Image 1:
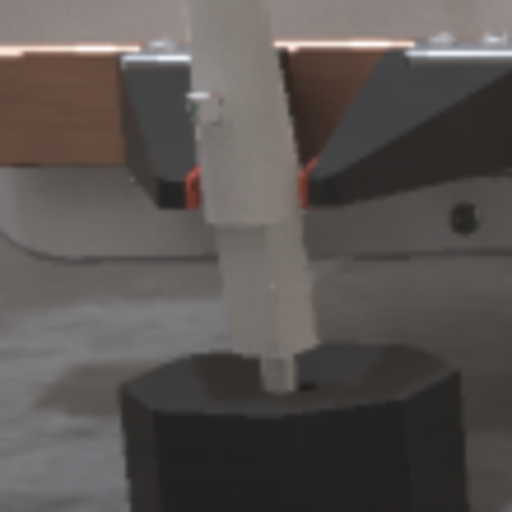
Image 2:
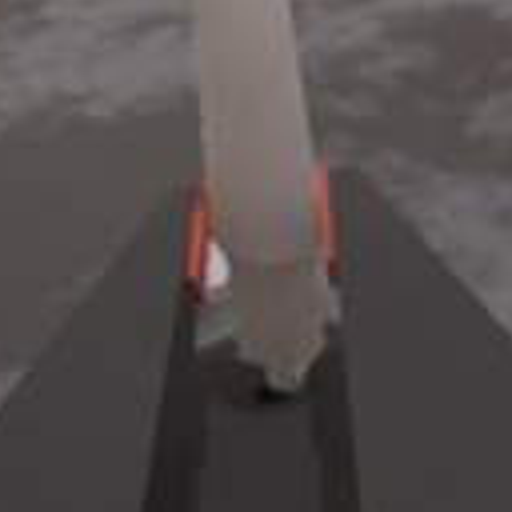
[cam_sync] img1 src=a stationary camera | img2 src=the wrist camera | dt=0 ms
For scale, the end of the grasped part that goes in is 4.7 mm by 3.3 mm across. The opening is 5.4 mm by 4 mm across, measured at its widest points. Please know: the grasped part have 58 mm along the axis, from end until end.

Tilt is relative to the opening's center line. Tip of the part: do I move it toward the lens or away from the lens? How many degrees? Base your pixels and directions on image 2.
Away from the lens, 2.1°
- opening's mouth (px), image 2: (272, 392)
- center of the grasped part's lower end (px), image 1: (281, 388)
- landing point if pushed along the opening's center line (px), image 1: (281, 390)
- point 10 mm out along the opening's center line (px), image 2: (260, 335)
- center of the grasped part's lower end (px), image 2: (286, 382)

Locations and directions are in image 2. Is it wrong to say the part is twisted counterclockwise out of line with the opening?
Yes

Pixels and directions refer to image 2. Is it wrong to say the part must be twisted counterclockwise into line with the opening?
No
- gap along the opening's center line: 0 mm
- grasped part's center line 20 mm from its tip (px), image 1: (259, 238)

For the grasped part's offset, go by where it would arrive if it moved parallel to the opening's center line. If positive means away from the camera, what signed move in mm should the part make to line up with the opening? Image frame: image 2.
-1 mm

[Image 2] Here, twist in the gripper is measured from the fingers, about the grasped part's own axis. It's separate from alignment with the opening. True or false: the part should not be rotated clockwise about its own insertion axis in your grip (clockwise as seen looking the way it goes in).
True

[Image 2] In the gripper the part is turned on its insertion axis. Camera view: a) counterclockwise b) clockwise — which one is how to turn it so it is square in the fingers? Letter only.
a
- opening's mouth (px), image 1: (296, 387)
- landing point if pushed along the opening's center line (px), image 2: (286, 383)

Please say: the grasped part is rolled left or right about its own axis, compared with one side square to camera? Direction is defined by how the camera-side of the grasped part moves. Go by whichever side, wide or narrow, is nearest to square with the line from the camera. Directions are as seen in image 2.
left

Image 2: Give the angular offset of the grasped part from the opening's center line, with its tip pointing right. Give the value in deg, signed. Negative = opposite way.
-3.2
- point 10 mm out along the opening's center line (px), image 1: (290, 312)
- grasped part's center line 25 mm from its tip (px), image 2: (265, 221)
